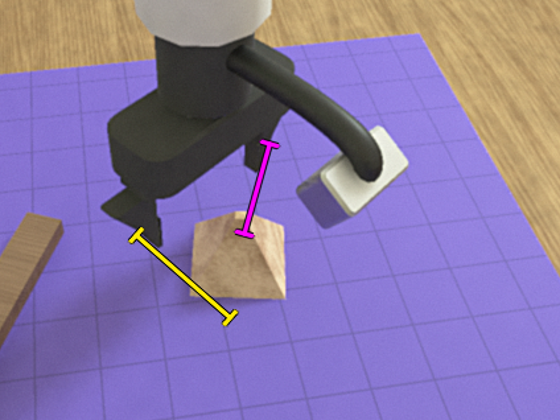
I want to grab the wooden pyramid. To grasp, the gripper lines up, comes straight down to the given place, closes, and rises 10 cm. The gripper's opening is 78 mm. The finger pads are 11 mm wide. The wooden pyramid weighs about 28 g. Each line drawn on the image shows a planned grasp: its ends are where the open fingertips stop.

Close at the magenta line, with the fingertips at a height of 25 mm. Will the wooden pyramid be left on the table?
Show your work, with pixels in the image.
Open fingertips: (244, 233) and (269, 143)
Way in: a finger hits the wooden pyramid at (245, 216).
Answer: Yes.
